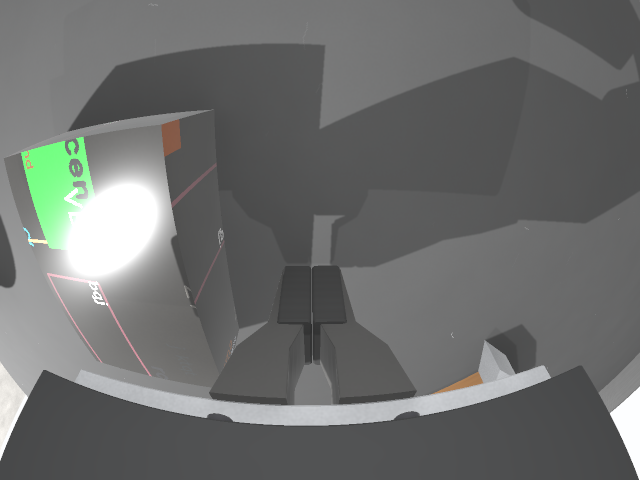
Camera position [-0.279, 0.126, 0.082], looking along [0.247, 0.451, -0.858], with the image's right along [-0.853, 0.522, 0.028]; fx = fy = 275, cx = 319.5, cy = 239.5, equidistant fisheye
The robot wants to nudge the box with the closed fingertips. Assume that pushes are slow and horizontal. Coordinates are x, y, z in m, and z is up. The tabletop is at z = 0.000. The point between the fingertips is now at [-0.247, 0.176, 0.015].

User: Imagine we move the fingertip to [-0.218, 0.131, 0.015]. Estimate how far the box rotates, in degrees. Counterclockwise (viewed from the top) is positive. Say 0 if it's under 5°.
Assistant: 13

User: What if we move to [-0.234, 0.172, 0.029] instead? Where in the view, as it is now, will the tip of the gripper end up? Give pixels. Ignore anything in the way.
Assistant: [269, 331]

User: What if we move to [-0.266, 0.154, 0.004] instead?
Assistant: [324, 193]
